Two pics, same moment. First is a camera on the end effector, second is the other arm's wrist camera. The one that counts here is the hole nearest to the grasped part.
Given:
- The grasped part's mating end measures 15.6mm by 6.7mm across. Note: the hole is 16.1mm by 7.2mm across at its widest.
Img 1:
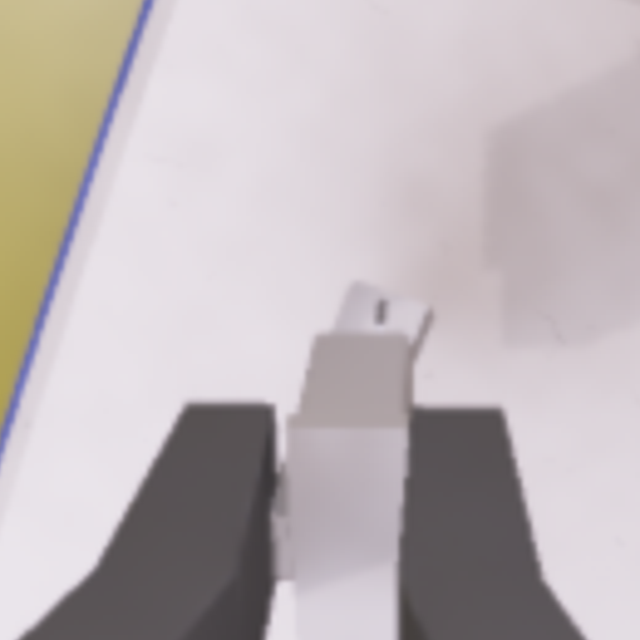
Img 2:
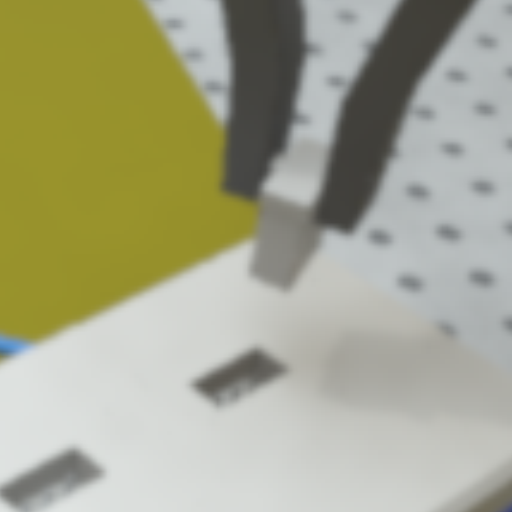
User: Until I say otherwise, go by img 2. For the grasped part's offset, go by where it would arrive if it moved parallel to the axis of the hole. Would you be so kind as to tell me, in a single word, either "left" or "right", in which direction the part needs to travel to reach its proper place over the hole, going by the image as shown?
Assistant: left

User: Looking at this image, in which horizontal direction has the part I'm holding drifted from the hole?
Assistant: To the right.

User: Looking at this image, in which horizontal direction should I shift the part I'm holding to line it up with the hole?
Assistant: To the left.

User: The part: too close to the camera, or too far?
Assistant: Too far

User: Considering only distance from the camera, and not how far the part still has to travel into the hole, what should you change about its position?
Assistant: Move it closer to the camera

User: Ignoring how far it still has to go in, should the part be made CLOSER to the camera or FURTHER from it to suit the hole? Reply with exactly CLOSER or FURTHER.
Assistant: CLOSER

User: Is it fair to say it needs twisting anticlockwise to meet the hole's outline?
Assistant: No

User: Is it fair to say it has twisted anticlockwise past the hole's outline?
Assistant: Yes
